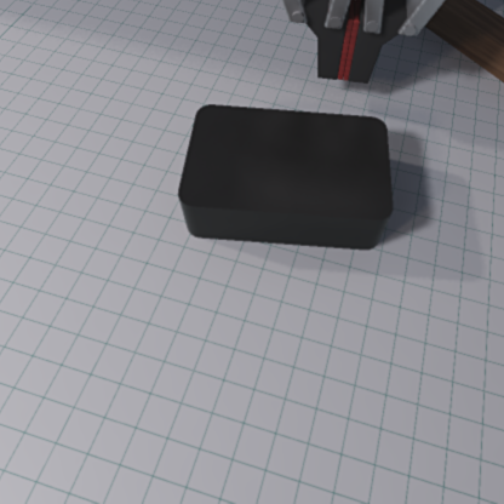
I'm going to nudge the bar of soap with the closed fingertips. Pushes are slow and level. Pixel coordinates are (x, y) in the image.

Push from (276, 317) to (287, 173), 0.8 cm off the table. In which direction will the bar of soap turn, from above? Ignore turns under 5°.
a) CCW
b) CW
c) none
c
